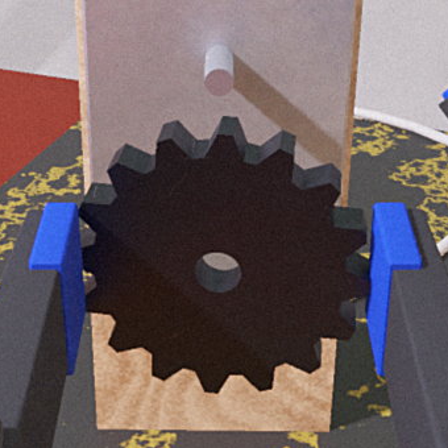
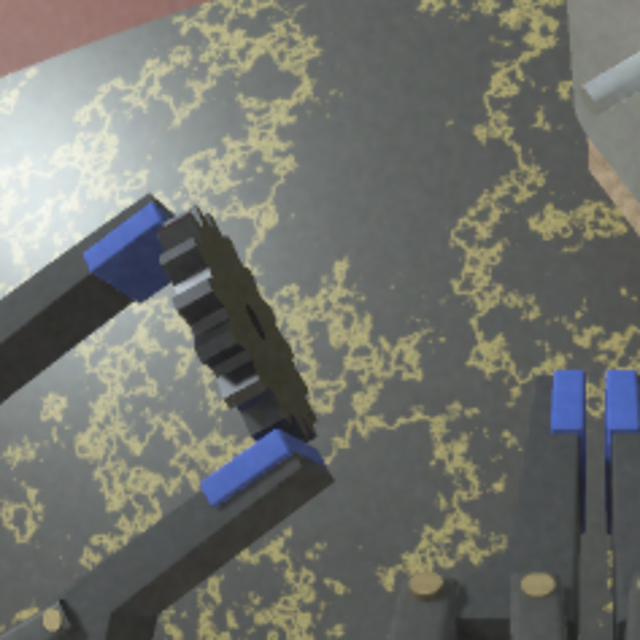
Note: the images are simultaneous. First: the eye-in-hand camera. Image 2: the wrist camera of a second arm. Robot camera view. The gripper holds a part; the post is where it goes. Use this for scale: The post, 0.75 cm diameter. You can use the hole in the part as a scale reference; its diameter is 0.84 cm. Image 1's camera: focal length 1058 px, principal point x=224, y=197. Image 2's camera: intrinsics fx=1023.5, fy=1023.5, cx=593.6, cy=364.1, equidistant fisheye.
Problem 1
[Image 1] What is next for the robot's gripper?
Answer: Tilt the part's rear end 6.7 degrees right, pivoting on its leading end. Move the part 0.10 cm left. Then guide it straight on.
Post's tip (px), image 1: x=219, y=82
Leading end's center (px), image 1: x=222, y=250
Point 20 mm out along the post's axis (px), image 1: x=218, y=113
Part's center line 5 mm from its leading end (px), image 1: x=219, y=264
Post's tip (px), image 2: x=589, y=101
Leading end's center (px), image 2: x=255, y=321
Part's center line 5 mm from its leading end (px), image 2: x=235, y=333
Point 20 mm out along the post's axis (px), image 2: x=510, y=149
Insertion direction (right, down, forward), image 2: [0.82, -0.55, 0.12]
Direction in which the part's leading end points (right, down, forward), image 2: [0.88, -0.46, 0.10]
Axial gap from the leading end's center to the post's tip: 8.44 cm
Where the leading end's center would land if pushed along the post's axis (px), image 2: x=591, y=104
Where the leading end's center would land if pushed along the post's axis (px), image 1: x=222, y=81
